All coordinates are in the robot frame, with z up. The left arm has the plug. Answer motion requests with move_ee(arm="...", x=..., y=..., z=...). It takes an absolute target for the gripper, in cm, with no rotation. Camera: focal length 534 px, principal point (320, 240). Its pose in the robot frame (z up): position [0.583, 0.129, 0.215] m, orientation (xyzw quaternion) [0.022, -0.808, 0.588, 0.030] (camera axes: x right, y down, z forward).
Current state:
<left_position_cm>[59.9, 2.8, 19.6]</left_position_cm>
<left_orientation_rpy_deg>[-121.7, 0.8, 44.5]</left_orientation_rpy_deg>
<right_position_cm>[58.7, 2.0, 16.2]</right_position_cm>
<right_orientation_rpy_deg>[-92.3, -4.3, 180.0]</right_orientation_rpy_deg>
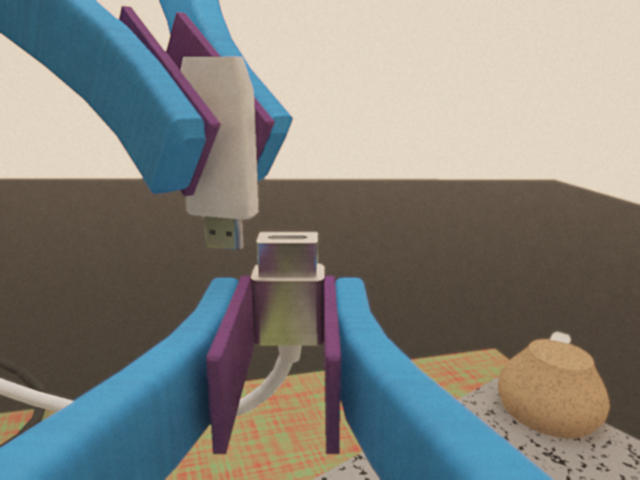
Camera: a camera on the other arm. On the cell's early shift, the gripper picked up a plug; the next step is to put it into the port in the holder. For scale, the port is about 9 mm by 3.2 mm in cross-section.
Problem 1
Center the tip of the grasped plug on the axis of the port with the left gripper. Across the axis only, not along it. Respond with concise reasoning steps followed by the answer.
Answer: Now at [59.9, 2.8, 19.6]
Move by [-1.3, -0.7, 0.1]
x: 59.9 - 1.3 = 58.6
y: 2.8 - 0.7 = 2.1
z: 19.6 + 0.1 = 19.7
Answer: move_ee(arm="left", x=58.6, y=2.1, z=19.7)
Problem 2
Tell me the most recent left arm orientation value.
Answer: [-121.7, 0.8, 44.5]
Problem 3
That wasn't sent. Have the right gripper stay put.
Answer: move_ee(arm="right", x=58.7, y=2.0, z=16.2)
